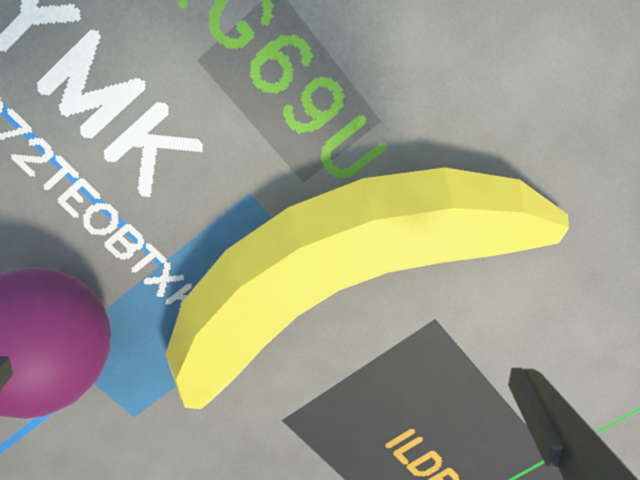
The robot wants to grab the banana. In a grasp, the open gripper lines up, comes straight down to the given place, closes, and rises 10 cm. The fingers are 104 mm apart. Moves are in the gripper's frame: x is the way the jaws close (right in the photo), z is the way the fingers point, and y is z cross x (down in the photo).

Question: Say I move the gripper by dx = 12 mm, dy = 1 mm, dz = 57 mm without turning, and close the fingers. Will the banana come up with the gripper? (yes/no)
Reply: no

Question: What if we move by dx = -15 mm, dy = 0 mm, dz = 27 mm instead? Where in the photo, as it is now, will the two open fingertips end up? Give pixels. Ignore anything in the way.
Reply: (3, 297) and (416, 307)
